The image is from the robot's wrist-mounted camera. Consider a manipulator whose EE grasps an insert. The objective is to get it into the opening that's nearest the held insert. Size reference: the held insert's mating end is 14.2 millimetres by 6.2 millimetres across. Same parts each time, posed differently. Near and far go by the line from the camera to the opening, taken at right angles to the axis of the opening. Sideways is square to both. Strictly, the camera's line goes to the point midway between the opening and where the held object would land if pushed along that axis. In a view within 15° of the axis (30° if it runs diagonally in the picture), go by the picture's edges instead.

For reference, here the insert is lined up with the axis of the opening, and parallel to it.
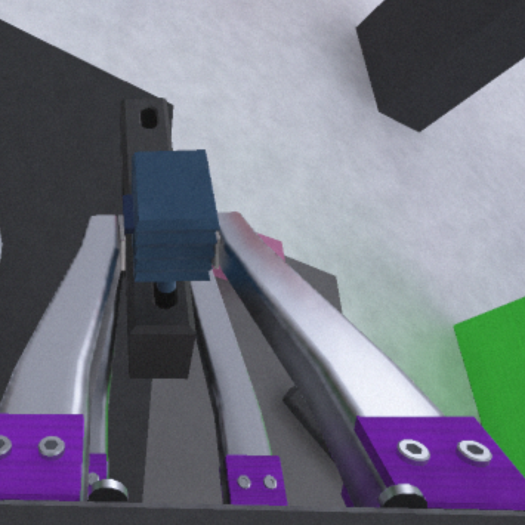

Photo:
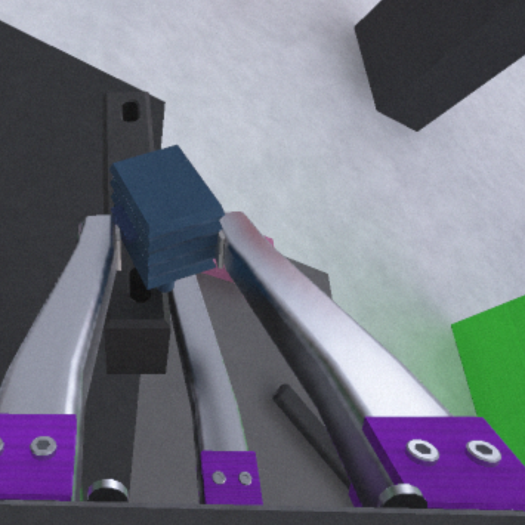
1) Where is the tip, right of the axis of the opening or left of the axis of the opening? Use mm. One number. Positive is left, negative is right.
-6.6
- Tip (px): x=160, y=276

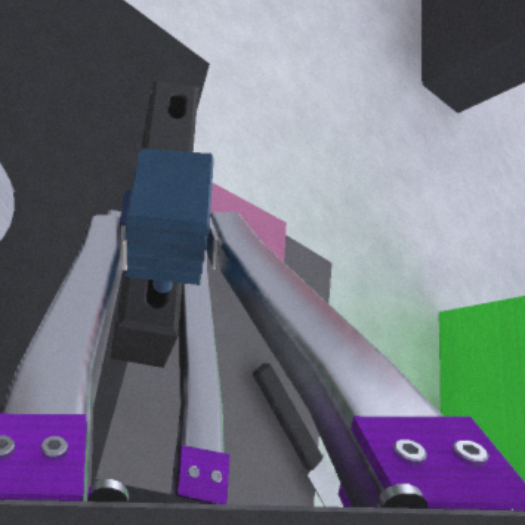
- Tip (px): x=163, y=276

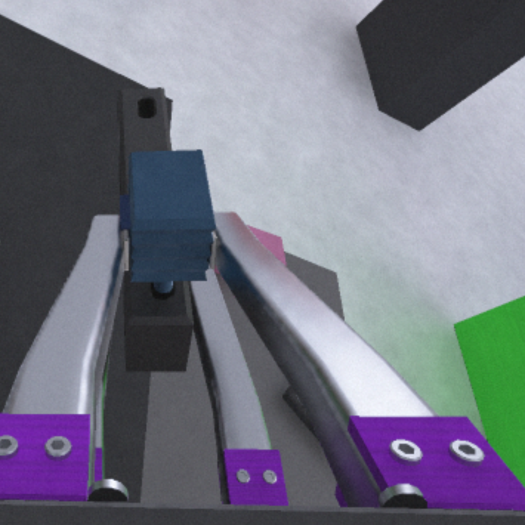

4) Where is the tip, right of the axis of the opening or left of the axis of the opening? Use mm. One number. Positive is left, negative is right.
-0.2
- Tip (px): x=162, y=276

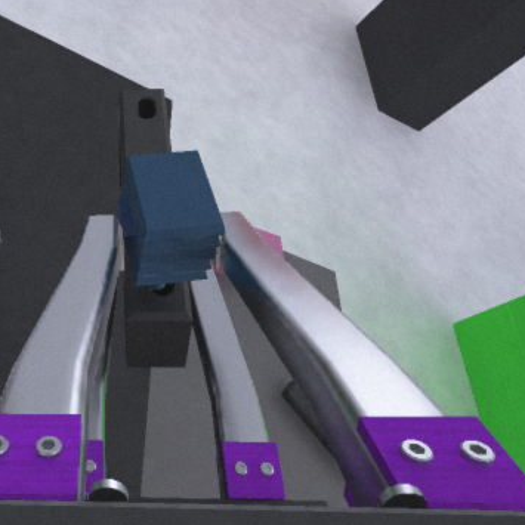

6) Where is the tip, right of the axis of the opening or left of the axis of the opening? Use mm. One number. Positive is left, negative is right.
+2.7
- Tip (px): x=153, y=272
